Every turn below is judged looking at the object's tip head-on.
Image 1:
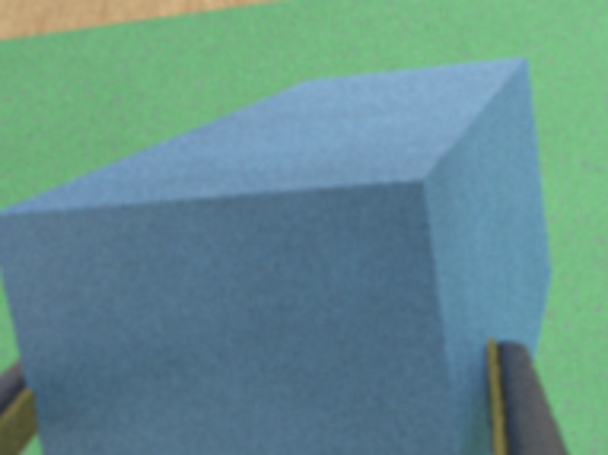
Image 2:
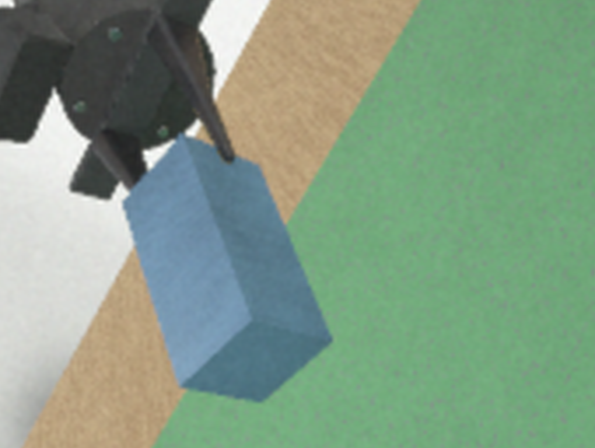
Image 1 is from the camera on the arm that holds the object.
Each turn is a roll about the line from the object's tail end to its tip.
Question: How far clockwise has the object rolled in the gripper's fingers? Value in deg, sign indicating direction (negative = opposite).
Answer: 7.1

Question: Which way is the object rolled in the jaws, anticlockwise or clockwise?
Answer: clockwise
